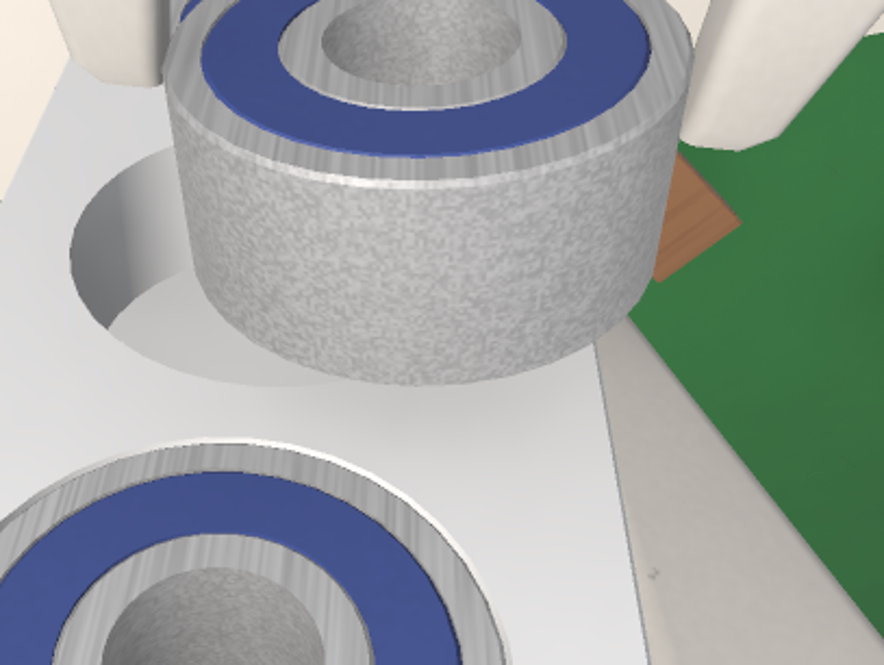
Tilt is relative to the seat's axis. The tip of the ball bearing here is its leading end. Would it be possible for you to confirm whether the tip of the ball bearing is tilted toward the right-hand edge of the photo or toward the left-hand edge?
It is tilted toward the right-hand edge.

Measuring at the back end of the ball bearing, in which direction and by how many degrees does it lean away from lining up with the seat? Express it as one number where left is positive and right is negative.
+5°

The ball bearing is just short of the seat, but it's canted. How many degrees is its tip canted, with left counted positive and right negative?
-5°

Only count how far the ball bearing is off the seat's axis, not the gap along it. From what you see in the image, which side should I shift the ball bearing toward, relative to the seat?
The left

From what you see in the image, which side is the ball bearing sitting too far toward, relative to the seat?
The right

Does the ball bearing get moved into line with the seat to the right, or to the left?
left

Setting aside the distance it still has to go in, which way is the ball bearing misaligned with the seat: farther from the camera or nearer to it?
Nearer

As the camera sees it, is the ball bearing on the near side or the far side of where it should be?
the near side
